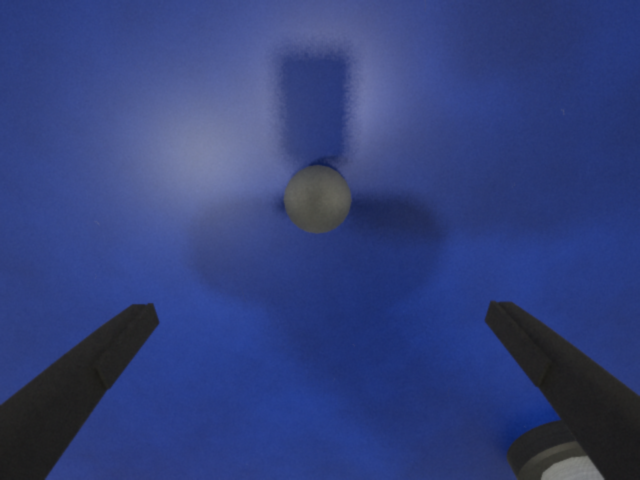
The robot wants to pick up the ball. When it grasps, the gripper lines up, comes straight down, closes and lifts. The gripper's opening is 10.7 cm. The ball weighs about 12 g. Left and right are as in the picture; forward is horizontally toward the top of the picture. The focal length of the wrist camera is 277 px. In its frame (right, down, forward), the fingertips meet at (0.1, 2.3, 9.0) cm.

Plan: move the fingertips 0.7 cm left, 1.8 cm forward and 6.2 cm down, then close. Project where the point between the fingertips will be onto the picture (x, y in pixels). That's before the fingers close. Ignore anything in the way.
(306, 200)

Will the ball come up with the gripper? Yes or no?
Yes

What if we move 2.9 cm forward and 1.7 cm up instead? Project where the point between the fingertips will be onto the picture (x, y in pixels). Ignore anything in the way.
(322, 258)

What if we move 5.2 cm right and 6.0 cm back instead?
(445, 426)
